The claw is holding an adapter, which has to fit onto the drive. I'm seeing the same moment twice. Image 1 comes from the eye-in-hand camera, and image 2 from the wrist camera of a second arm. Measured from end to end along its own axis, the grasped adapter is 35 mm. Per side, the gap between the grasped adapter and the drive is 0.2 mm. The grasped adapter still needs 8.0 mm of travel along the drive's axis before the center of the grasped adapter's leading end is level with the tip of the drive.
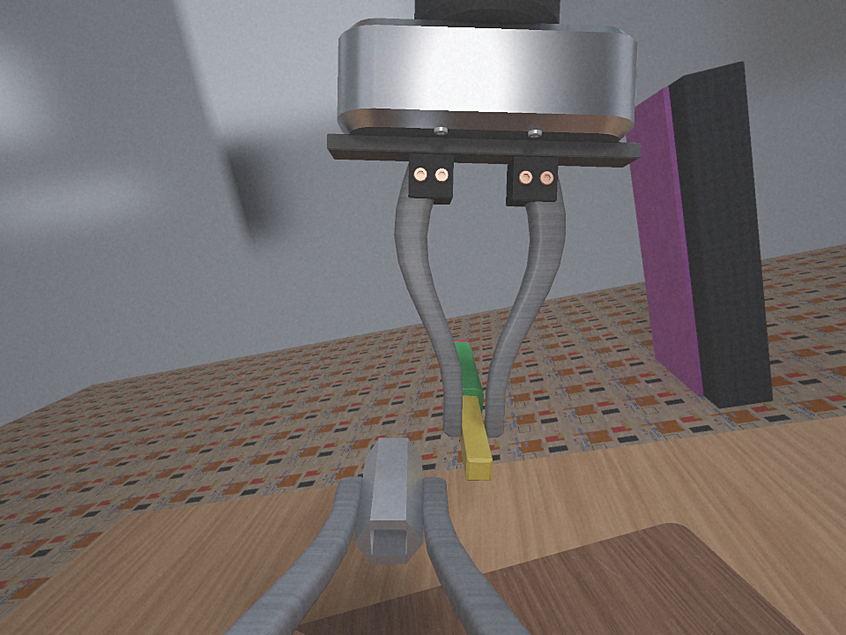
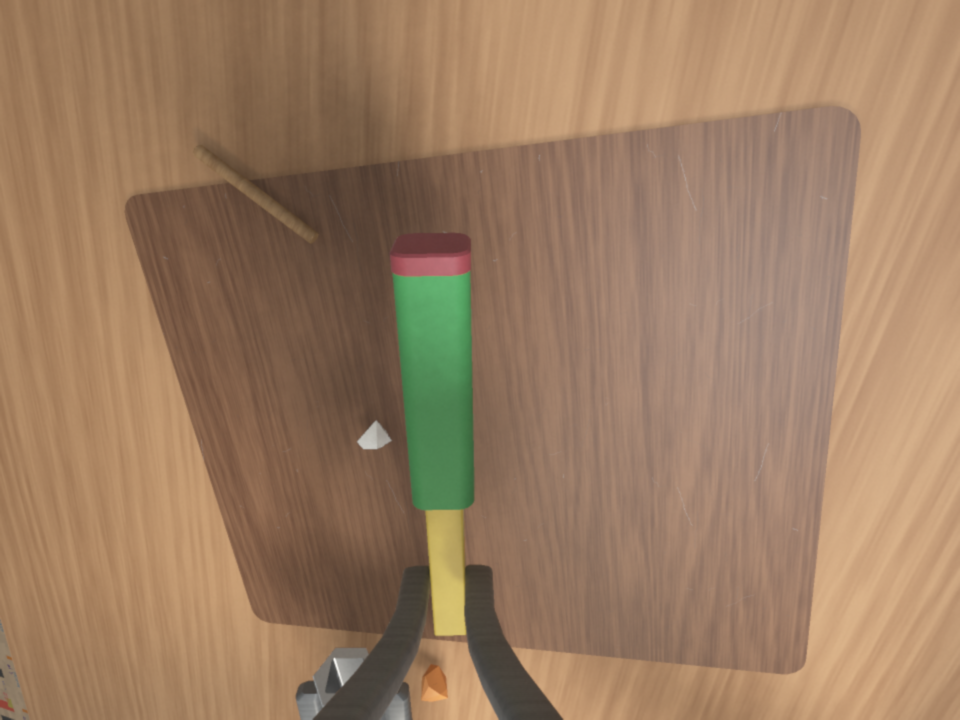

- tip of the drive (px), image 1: (479, 471)
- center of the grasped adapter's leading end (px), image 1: (393, 457)
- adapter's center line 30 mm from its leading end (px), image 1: (389, 527)
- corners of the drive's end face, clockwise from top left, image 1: (469, 461), (490, 462), (489, 480), (467, 480)
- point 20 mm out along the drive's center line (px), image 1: (486, 508)
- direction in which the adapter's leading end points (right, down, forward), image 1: [-0.01, -0.41, 0.91]
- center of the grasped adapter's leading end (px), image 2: (345, 675)
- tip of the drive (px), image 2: (451, 623)
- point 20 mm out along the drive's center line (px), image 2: (453, 664)
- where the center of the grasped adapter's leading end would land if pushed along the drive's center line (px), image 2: (341, 658)
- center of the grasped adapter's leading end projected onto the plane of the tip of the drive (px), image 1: (395, 444)

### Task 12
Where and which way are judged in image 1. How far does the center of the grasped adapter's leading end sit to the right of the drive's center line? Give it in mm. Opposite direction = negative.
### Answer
-29.7

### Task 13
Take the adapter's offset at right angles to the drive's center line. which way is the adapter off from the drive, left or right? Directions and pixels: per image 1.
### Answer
left

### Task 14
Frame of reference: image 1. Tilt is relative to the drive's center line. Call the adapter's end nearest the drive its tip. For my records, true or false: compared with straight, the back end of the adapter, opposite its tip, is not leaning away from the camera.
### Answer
False

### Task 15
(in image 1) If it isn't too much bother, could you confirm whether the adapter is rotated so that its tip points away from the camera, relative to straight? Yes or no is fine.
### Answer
No

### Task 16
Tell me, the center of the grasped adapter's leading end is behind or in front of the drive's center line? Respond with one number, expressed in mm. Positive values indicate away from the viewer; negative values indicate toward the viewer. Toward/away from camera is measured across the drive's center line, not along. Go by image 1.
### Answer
-13.1

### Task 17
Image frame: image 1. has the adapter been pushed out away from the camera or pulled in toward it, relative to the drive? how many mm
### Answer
pulled in toward the camera, 13.1 mm
